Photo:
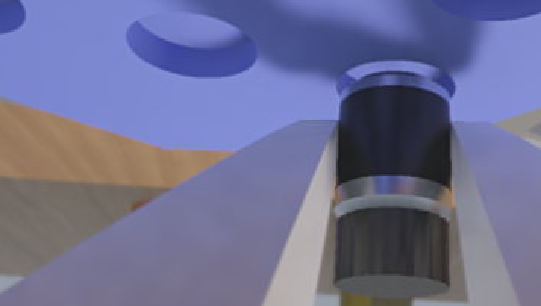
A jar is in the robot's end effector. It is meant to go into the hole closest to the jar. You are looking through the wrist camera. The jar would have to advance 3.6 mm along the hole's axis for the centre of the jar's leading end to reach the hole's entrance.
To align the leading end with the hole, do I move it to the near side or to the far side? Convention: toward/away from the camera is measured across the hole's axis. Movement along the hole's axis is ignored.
Far side
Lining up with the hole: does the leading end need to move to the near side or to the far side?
Far side
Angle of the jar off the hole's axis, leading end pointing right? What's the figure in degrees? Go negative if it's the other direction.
0
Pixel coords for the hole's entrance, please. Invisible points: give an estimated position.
(395, 89)
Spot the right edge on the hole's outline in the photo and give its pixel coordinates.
(455, 90)
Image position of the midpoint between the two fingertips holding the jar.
(394, 134)
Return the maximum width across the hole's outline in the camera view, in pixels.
119
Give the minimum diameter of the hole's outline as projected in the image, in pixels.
54
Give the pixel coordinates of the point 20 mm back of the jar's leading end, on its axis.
(393, 184)
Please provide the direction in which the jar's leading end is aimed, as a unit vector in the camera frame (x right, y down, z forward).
[0.04, -0.92, 0.40]
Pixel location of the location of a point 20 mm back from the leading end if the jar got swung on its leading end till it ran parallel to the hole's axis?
(393, 184)
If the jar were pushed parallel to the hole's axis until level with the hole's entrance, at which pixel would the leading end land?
(395, 75)
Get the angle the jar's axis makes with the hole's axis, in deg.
0
